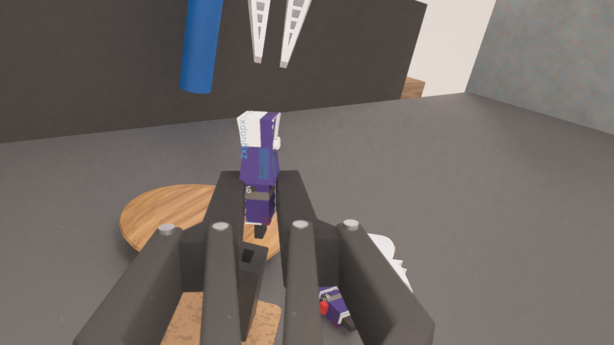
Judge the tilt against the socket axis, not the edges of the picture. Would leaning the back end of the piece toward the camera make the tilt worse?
No
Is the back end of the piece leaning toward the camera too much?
No
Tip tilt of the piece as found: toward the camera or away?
As found, the tip is tilted 4° toward the camera.
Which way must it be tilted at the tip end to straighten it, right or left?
left
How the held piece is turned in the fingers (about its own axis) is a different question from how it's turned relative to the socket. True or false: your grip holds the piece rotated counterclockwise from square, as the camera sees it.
False
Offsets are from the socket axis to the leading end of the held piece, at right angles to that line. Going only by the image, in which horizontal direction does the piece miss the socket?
Rightward
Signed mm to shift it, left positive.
4 mm
